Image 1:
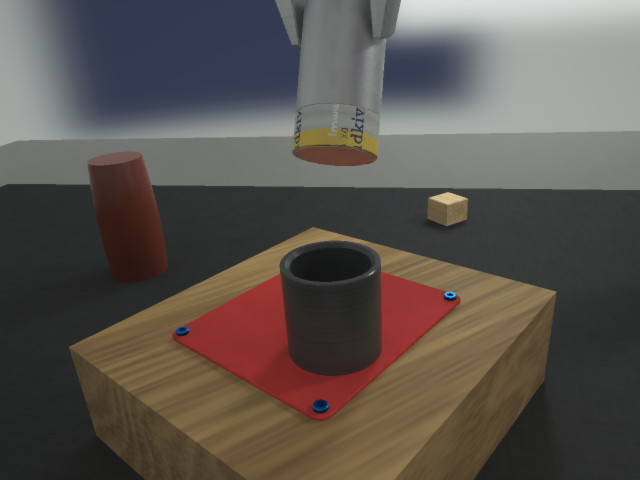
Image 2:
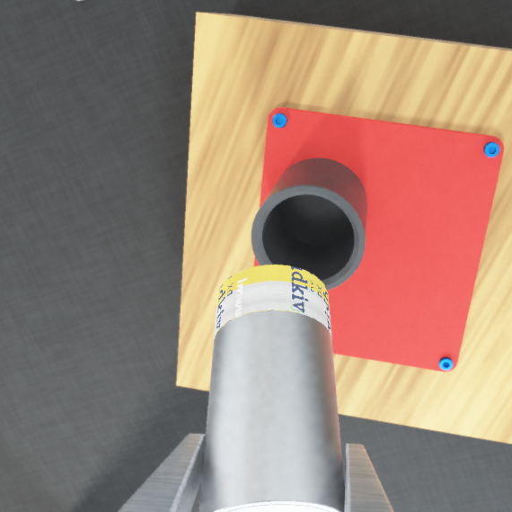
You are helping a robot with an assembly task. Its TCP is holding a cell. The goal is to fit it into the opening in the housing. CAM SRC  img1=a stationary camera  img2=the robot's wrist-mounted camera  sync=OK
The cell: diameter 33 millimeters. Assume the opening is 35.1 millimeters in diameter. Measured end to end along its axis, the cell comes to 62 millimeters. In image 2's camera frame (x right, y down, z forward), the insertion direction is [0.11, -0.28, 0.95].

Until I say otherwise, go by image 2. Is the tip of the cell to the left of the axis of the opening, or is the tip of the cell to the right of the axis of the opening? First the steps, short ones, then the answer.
Leading end at [273, 298], opening at [307, 240]
Gap along the axis ≈ 45.3 mm
Pushed straight in, it lands at [295, 242]
Its miss has a component of 11.1 px to the left
Scale that way ≈ 2.67 px/mm
Offset = 11.1 / 2.67 = 4.2 mm
Answer: left
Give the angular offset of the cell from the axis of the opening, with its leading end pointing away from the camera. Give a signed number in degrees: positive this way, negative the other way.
-24
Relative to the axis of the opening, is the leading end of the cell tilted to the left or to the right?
left
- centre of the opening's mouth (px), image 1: [329, 260]
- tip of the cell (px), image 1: [334, 156]
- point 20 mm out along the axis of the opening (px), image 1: [327, 216]
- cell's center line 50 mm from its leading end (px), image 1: [344, 31]
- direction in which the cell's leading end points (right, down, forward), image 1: [-0.08, 1.00, -0.06]
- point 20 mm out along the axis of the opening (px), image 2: [300, 262]
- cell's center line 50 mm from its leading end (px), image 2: [273, 475]
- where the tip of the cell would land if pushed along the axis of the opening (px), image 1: [340, 262]
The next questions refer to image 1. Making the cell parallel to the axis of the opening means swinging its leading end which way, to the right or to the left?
right
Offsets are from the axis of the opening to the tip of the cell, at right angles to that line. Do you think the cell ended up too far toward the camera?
Yes
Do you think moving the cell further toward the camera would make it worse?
Yes
